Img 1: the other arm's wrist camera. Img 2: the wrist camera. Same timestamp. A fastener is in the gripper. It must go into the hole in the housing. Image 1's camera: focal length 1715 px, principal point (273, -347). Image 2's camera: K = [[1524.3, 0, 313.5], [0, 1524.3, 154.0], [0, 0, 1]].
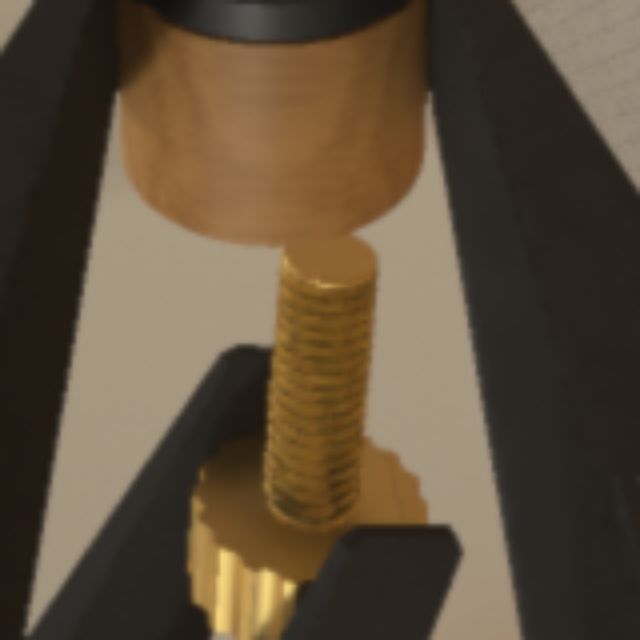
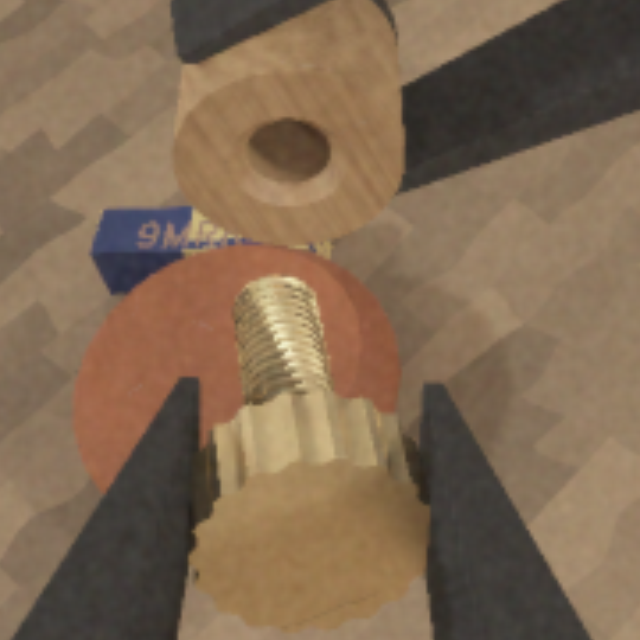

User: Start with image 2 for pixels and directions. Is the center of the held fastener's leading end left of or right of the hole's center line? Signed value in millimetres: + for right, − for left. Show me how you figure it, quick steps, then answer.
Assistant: Leading end at (274, 306), hole at (288, 163)
Gap along the axis ≈ 17.0 mm
Pushed straight in, it lands at (278, 205)
Its miss has a component of 8.9 px left
Scale that way ≈ 8.19 px/mm
Offset = 8.9 / 8.19 = 1.1 mm
Answer: -1.1
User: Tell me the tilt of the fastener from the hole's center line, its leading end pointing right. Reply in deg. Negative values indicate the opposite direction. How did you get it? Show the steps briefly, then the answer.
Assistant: Leading end at (274, 306)
30 mm back along its center line: (305, 497)
If it were straight, that would be at (266, 526)
The difference has a component of 38.1 px right
At about 10.03 px/mm, that's 38.1 / 10.03 = 3.8 mm
Its back end leans asin(3.8 / 30) = 7° that way, so its leading end points left
Answer: -7
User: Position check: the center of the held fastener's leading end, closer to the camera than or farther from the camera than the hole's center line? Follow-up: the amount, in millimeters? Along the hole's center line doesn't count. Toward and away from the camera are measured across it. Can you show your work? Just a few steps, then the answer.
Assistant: Image 2: leading end at (274, 306), hole at (288, 163)
Image 1: leading end at (330, 254), hole at (273, 141)
Let g be the gap along the axis, d the offset away from image 2's camera, and s the offset to the right in image 2
s ≈ -1.1 mm
In image 2 it looks 16.6 mm out along the axis: 0.67 g + 0.75 d = 16.6
In image 1 it looks 10.7 mm out along the axis: 0.79 g - 0.3 d + 0.54 s = 10.7
Solving: g = 17.0 mm, d = 7.0 mm
Answer: 7.0 mm farther
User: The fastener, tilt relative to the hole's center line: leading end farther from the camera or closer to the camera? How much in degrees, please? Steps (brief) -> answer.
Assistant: Leading end at (274, 306)
30 mm back along its center line: (305, 497)
If it were straight, that would be at (266, 526)
The difference has a component of 25.0 px closer to the camera
At about 5.97 px/mm, that's 25.0 / 5.97 = 4.2 mm
Its back end leans asin(4.2 / 30) = 8° that way, so its leading end points farther from the camera
Answer: 8° farther
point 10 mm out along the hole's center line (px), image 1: (272, 227)
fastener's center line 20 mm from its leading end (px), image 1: (316, 433)
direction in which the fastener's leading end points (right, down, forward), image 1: [0.06, -0.98, -0.21]
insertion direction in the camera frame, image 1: [0.00, -0.92, -0.38]
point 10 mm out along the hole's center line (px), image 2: (286, 220)
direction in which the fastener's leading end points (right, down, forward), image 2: [-0.13, -0.55, 0.83]
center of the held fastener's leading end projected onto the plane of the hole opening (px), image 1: (332, 111)
